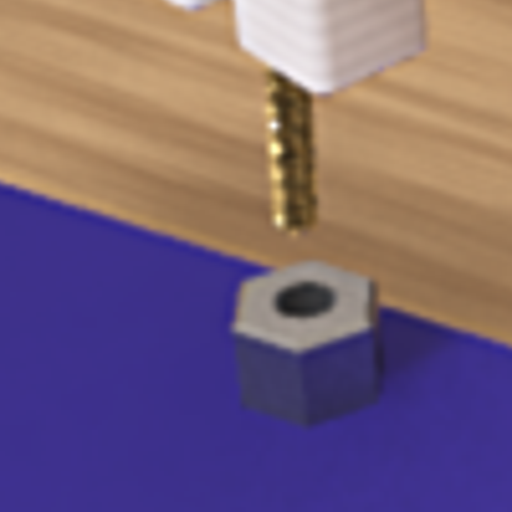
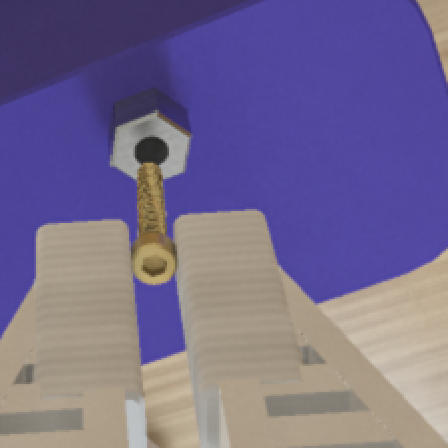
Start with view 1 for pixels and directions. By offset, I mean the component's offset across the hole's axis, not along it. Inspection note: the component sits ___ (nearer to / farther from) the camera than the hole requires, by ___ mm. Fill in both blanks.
Farther from, 0.7 mm
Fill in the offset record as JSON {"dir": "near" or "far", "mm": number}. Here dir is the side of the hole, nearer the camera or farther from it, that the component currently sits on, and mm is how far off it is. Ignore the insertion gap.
{"dir": "far", "mm": 0.7}
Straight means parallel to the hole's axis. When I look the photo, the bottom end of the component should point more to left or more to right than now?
right
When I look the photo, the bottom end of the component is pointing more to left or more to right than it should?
left
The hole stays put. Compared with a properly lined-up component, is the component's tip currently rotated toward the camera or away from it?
The tip is rotated 4° toward the camera.
